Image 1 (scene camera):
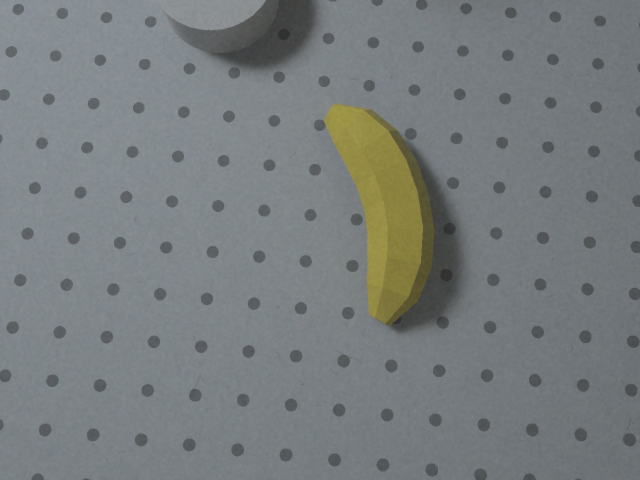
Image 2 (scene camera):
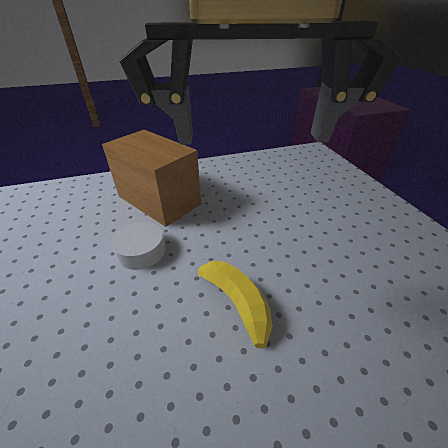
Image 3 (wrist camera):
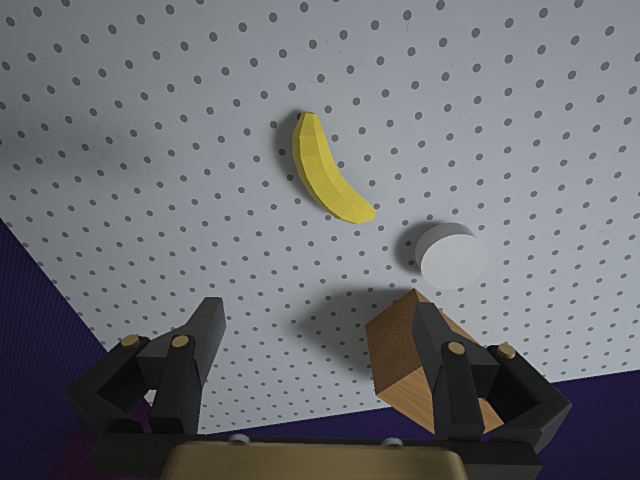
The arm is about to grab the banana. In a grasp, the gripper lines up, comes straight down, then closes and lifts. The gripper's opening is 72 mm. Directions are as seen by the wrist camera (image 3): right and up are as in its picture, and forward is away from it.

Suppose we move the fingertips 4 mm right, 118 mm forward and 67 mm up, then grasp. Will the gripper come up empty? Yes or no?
Yes

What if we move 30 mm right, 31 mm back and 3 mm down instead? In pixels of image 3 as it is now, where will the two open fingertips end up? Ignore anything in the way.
(298, 348) and (550, 354)

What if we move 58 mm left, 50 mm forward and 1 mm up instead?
(142, 289) and (277, 292)
